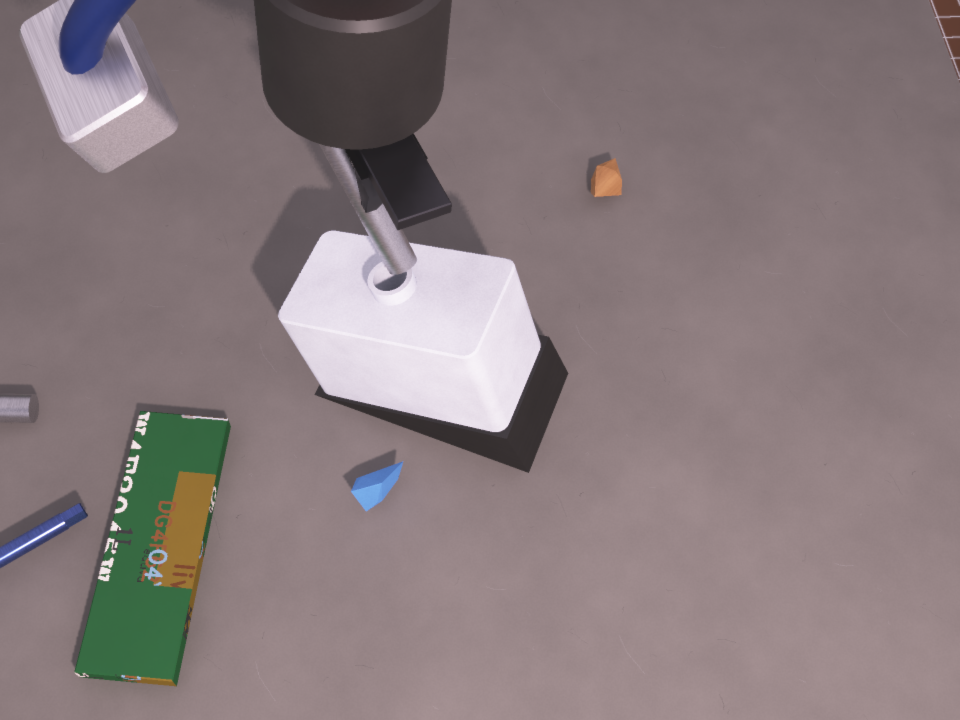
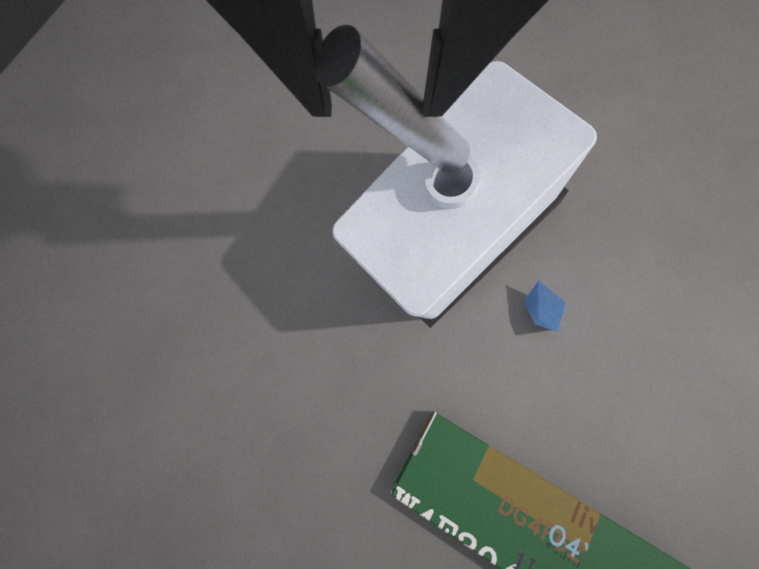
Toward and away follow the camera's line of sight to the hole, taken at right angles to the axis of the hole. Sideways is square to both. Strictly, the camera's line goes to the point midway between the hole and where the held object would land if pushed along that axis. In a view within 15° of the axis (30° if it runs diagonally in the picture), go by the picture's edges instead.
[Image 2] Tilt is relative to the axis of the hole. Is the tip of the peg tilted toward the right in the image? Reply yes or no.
yes

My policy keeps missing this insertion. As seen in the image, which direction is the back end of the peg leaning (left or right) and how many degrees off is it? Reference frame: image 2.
Left, 21 degrees

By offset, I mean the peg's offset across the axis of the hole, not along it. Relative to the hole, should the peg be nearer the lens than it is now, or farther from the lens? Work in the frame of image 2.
Nearer

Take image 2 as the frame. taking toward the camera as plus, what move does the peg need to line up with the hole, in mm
+7 mm

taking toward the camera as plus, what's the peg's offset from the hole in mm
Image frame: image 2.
-7 mm

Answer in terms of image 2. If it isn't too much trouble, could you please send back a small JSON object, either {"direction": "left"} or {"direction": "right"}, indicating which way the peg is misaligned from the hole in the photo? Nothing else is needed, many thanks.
{"direction": "right"}

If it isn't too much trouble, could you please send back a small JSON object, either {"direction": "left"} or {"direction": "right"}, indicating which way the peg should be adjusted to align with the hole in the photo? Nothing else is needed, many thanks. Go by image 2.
{"direction": "left"}
